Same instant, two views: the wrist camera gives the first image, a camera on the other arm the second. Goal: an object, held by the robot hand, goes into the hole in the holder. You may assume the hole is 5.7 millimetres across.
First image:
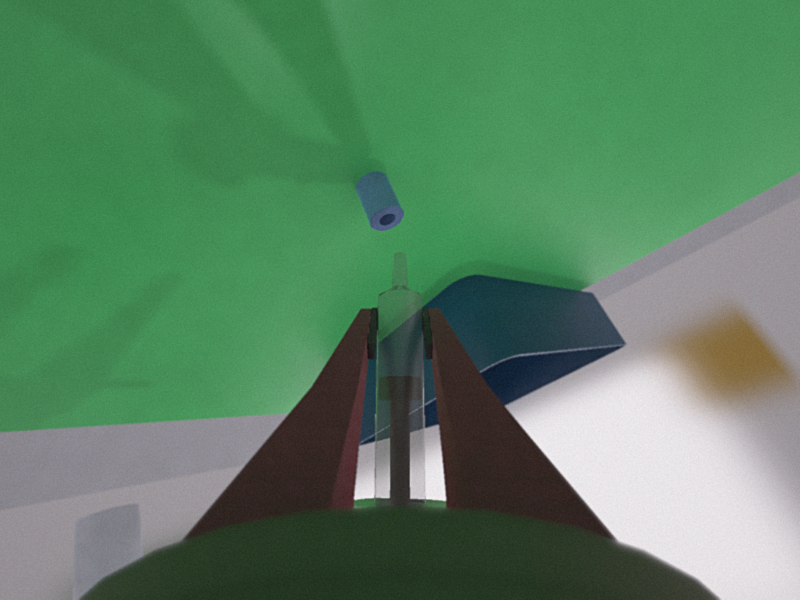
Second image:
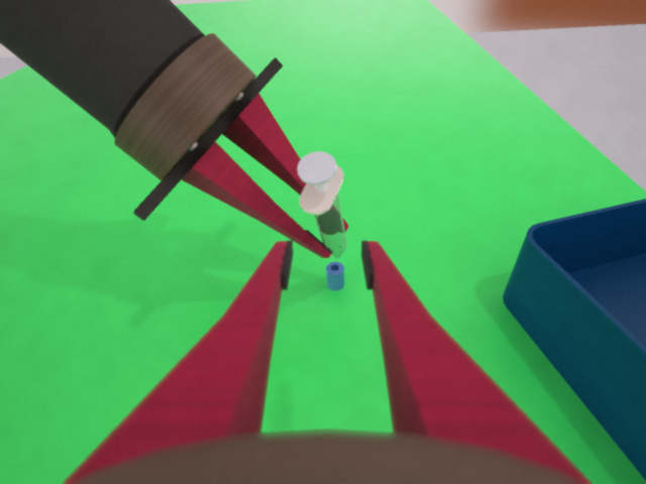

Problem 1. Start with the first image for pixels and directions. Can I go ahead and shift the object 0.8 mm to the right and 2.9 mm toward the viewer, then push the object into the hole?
Not yet. Swing the object's rear end 21° to the right and 4° toward the viewer, pivoting on its tip. Then make that move, and push it straight in.
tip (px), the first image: [400, 254]
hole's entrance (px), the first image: [387, 219]
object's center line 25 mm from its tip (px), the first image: [400, 329]
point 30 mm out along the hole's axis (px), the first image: [420, 295]
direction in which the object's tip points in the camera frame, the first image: [0.00, -0.95, 0.31]
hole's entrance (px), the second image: [335, 267]
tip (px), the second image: [338, 255]
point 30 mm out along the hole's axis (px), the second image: [333, 232]
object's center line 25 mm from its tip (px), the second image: [333, 237]
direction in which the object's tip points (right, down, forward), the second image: [0.13, 0.47, 0.87]
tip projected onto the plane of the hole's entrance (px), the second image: [338, 269]
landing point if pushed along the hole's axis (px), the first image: [387, 225]
